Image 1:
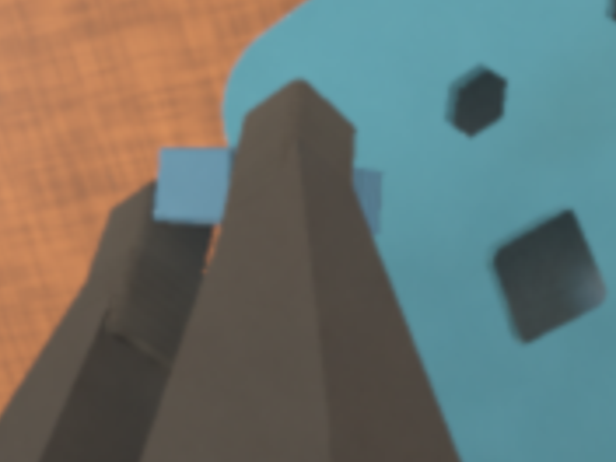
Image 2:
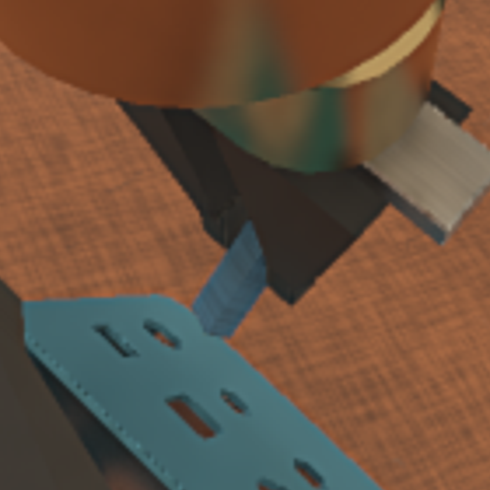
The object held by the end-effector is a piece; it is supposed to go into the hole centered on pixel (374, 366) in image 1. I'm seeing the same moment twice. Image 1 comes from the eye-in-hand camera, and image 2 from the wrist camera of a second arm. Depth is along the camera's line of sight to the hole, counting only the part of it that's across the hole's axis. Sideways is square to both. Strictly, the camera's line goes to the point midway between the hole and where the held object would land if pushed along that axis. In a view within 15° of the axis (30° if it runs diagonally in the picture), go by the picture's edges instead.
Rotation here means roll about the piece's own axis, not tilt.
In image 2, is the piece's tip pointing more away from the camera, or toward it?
Away
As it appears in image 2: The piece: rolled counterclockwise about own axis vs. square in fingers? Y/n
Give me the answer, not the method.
No
